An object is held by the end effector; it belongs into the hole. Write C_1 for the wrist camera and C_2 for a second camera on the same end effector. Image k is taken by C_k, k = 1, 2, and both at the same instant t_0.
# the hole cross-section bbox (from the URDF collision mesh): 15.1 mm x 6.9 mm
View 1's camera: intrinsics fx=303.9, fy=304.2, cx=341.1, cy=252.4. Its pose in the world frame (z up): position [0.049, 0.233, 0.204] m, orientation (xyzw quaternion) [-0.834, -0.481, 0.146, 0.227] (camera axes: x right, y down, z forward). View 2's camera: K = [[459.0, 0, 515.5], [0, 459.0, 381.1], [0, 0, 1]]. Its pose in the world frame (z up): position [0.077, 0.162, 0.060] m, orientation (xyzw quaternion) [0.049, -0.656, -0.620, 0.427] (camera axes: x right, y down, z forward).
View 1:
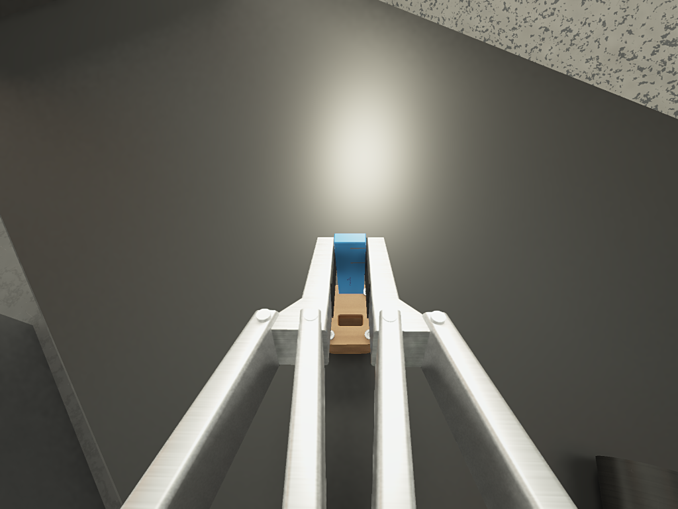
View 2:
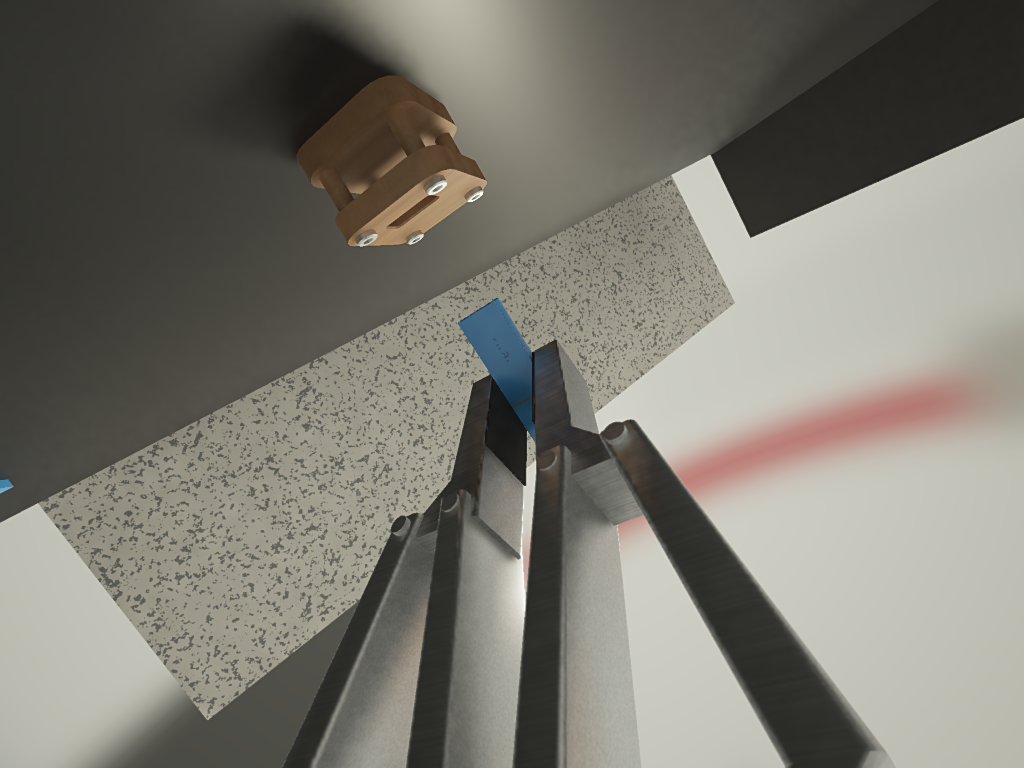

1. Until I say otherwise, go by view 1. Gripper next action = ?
Tilt the object's rear end 4° toward the camera, pivoting on its tip. Shift the object 6.4 mm toward the camera. Then guide it straight in.
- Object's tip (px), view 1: (351, 289)
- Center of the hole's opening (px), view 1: (350, 320)
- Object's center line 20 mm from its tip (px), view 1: (350, 270)
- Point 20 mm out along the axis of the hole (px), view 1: (350, 308)
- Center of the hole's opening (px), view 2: (412, 212)
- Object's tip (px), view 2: (477, 309)
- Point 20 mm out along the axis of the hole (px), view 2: (451, 278)
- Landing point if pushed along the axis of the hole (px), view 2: (421, 214)
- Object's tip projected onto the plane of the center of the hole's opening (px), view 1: (351, 310)
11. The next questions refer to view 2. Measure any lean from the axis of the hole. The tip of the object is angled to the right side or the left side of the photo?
It is angled to the left side.
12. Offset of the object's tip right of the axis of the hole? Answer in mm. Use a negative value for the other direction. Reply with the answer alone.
1.9
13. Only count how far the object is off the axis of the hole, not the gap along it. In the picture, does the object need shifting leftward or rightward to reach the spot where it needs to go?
It needs shifting leftward.
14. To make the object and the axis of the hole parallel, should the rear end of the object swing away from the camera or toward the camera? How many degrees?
4° toward
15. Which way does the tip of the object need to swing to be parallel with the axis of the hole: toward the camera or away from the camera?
Away
